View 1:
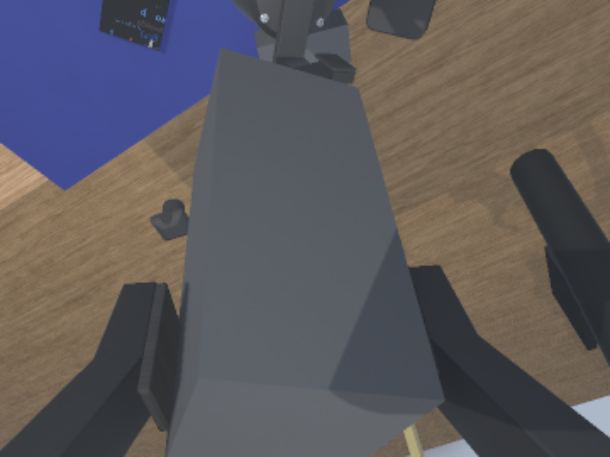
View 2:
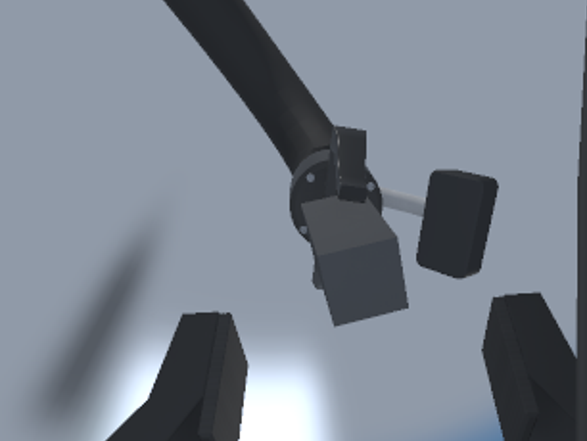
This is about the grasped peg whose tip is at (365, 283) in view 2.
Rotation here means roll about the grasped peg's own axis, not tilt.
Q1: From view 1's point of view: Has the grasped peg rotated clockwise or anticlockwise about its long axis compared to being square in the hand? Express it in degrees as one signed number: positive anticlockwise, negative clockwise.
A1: -20
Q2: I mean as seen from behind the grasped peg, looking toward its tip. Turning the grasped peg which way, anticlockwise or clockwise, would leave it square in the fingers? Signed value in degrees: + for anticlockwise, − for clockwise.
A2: 20
